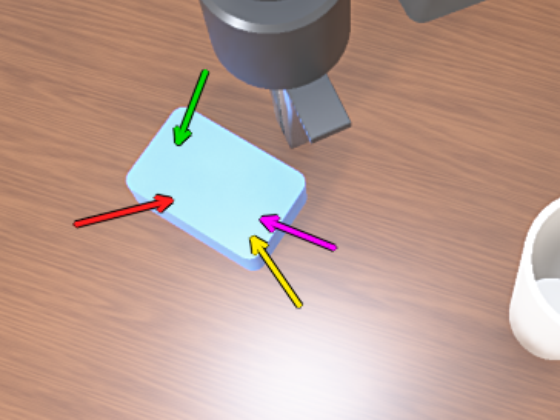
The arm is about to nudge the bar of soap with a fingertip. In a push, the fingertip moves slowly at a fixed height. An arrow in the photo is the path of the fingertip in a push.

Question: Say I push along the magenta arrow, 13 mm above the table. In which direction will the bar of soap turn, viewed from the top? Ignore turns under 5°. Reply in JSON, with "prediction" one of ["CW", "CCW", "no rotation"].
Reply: {"prediction": "no rotation"}
